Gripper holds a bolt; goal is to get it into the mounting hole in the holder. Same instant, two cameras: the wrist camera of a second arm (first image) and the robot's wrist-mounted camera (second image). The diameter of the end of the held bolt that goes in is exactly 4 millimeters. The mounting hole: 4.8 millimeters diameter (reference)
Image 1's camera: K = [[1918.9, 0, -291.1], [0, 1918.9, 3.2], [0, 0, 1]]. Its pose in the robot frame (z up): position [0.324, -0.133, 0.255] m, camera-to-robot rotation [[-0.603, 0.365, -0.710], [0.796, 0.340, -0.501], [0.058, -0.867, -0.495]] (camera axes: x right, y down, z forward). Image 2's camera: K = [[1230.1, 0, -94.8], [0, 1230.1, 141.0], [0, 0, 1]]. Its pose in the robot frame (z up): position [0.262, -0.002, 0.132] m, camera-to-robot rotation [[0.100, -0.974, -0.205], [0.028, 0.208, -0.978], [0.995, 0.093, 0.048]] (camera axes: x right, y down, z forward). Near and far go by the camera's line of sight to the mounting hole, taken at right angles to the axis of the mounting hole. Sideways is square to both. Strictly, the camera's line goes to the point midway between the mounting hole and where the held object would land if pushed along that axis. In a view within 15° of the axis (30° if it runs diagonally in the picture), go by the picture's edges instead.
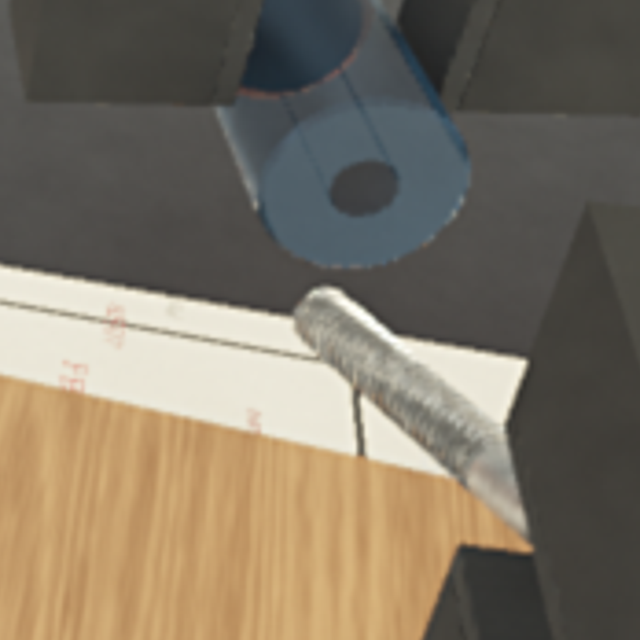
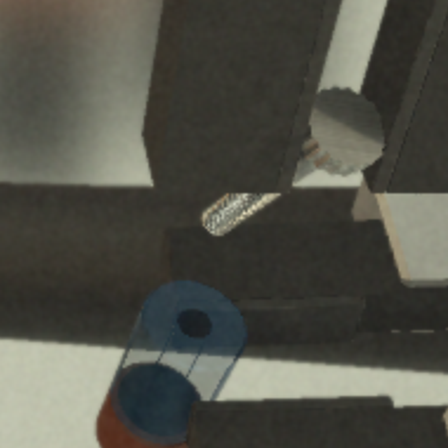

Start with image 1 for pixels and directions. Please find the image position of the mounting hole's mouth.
[364, 188]
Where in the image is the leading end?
[318, 314]
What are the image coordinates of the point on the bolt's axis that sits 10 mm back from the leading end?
[417, 401]
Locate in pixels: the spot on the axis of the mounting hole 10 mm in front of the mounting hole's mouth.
[410, 280]
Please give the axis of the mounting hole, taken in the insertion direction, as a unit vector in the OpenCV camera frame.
[0.00, -0.51, 0.86]
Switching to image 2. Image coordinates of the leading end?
[215, 221]
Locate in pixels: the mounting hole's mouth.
[194, 323]
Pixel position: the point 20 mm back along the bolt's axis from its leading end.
[292, 165]
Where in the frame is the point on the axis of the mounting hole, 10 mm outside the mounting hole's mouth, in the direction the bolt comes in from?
[214, 281]
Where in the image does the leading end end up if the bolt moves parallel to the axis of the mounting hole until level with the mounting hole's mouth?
[188, 280]
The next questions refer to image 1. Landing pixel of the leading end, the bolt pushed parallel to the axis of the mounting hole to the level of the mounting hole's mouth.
[263, 184]
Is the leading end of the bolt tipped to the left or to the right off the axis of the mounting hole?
left
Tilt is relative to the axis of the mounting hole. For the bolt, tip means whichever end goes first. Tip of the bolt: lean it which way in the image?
Right
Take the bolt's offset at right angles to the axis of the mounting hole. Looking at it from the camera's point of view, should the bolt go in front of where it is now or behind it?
behind
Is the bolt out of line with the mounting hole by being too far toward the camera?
Yes
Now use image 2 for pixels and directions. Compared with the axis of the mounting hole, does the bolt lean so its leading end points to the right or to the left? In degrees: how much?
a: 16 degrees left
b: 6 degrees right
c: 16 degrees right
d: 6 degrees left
a
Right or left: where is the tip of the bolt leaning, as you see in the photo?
left
